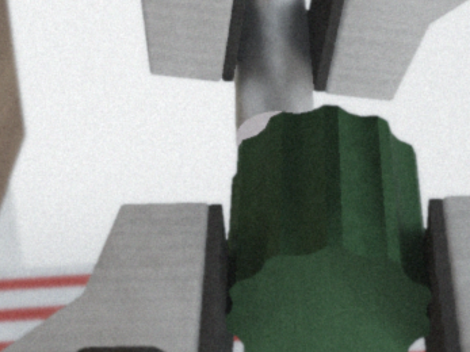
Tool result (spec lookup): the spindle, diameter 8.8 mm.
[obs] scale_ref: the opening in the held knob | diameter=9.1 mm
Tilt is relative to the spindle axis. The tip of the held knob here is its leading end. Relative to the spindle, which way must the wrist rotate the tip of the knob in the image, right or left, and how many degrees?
Left, 2 degrees
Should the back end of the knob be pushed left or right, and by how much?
Right, 2°
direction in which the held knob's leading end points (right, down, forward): [0.00, -0.70, 0.71]
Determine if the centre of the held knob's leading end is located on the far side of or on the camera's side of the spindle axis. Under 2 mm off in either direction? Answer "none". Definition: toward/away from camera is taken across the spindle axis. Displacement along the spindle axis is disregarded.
camera's side
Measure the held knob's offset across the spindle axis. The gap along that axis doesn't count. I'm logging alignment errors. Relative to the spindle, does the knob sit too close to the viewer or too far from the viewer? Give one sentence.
It sits too close to the viewer.
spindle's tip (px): (276,140)
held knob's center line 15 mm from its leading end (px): (328,294)
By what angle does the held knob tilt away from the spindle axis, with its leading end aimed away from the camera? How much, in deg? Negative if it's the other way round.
5
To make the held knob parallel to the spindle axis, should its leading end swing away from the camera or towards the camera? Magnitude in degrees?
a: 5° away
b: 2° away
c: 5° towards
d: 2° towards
c
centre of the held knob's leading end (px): (325,175)
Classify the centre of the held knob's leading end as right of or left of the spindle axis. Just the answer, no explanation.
right
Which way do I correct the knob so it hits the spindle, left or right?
left
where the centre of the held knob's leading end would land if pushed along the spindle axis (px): (318,100)
